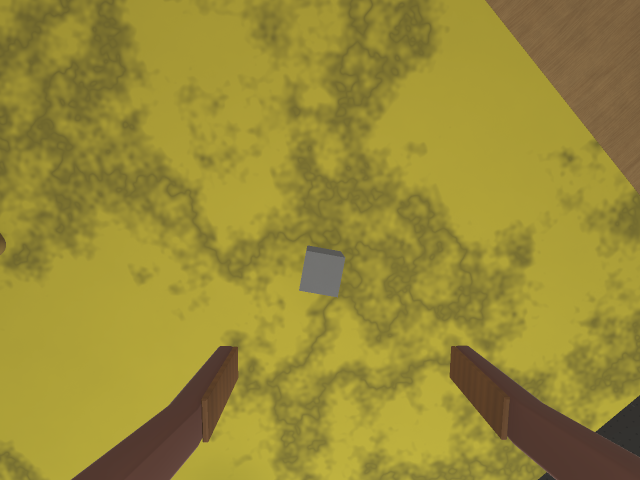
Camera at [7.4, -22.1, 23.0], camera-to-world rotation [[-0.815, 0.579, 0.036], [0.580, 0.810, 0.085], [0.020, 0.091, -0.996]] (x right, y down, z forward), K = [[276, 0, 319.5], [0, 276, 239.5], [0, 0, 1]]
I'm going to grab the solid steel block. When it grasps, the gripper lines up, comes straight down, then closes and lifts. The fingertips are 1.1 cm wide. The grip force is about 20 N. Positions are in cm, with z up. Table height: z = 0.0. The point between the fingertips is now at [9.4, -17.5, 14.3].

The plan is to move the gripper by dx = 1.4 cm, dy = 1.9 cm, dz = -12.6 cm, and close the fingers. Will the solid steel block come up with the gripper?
No.

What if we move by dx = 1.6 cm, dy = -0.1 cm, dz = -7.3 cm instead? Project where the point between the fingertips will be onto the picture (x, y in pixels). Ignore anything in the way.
[308, 310]

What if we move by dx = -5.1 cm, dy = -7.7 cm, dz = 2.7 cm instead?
[347, 1]

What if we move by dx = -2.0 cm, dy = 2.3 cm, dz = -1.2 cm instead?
[418, 362]

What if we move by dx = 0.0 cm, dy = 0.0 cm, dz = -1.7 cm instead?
[339, 338]
